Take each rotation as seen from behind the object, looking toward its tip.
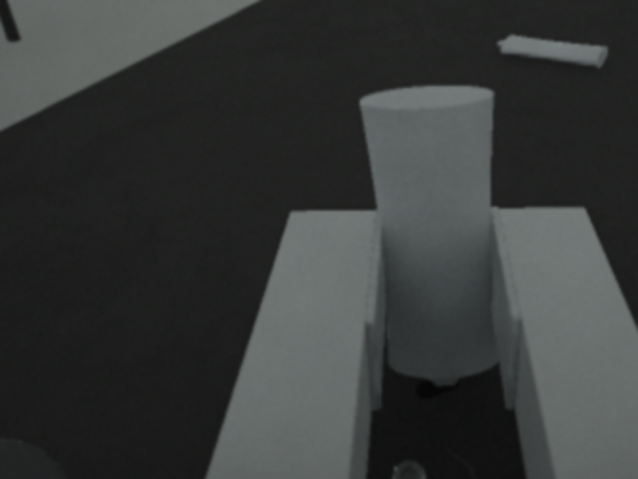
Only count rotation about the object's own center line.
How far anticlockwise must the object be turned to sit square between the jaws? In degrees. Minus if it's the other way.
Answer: 0
